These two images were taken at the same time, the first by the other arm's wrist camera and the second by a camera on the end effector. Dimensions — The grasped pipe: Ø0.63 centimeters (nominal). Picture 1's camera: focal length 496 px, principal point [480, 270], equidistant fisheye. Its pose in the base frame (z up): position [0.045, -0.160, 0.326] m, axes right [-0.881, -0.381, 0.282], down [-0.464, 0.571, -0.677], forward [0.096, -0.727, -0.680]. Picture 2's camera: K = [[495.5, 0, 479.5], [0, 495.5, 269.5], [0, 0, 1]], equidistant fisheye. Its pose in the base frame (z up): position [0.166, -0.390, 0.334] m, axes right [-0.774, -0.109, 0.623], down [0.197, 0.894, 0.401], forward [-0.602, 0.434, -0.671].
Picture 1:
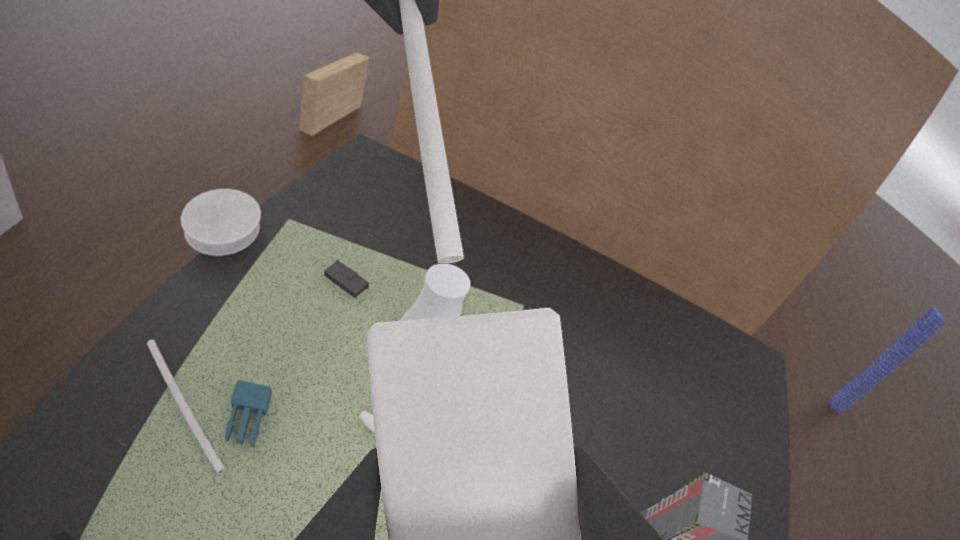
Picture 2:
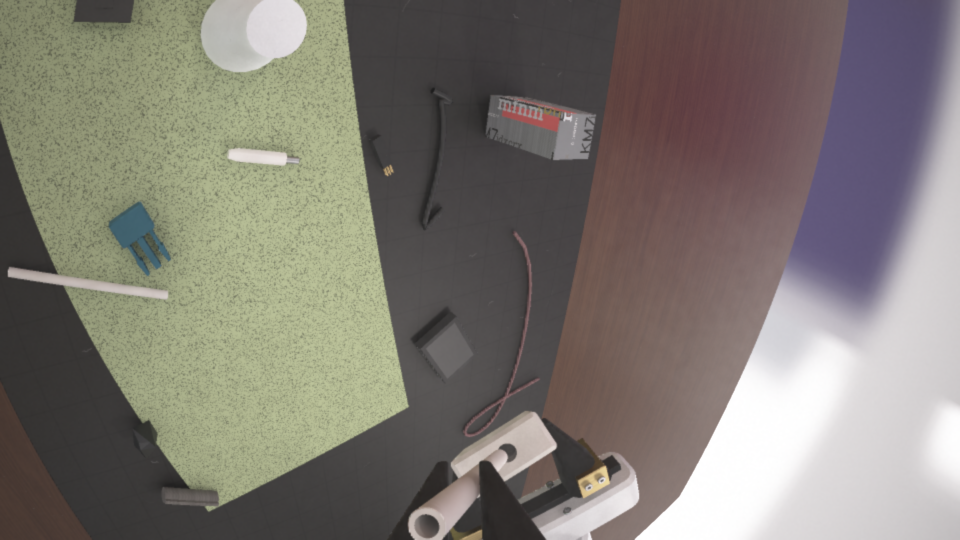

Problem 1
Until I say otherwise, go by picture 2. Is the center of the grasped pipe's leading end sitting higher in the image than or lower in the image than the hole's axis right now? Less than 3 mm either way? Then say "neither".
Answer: neither
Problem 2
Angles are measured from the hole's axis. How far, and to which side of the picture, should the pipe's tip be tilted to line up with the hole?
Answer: 5° to the left
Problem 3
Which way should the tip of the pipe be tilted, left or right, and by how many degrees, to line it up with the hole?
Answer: Left, 5 degrees
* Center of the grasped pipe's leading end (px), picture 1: [450, 259]
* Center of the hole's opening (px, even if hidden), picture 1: [469, 318]
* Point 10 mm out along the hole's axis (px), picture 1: [464, 277]
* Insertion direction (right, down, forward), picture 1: [0.10, 0.98, -0.19]
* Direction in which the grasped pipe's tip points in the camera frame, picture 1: [0.18, 0.96, -0.23]
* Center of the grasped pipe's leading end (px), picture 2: [499, 457]
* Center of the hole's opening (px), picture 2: [507, 452]
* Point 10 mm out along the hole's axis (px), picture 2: [507, 455]
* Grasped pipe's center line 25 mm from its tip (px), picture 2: [492, 464]
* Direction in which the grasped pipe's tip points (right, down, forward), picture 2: [0.13, 0.28, 0.95]
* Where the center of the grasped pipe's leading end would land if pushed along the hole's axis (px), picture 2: [499, 453]
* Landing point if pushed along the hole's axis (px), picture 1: [456, 320]
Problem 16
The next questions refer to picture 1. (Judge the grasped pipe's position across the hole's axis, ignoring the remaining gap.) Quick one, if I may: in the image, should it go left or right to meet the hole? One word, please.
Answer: right
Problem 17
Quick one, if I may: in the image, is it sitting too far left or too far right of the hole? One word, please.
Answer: left
